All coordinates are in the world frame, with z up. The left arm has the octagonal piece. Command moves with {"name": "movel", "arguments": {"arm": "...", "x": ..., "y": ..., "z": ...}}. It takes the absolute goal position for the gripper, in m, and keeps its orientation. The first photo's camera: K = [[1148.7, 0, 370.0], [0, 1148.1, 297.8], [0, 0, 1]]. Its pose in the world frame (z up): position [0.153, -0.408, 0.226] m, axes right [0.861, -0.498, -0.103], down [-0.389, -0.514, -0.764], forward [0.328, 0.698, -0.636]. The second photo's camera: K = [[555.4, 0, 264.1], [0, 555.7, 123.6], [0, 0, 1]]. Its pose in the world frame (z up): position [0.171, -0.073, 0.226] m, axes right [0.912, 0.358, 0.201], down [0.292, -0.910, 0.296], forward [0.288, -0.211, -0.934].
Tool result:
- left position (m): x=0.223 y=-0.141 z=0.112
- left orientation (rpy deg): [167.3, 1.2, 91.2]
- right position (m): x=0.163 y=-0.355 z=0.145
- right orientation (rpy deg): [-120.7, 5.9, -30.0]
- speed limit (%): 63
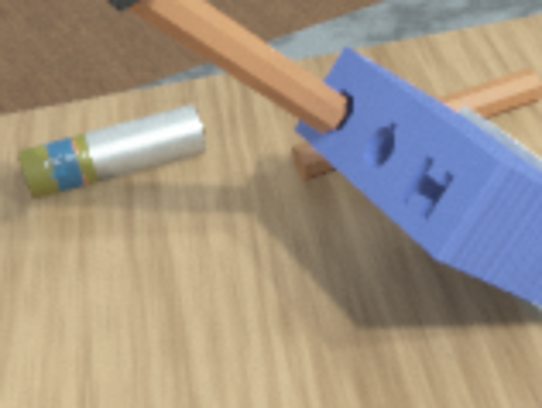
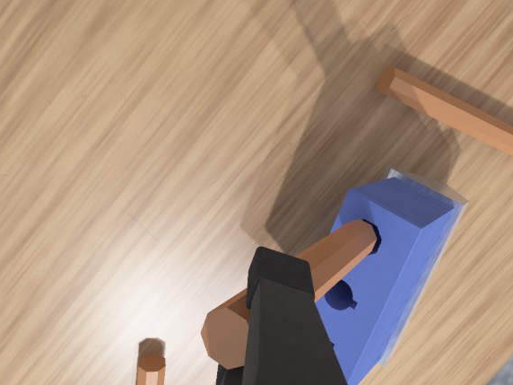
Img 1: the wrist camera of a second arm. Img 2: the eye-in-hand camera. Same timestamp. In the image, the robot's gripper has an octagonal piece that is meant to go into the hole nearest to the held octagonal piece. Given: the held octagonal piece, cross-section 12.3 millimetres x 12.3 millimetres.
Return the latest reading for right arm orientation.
[-120.7, 5.9, -30.0]
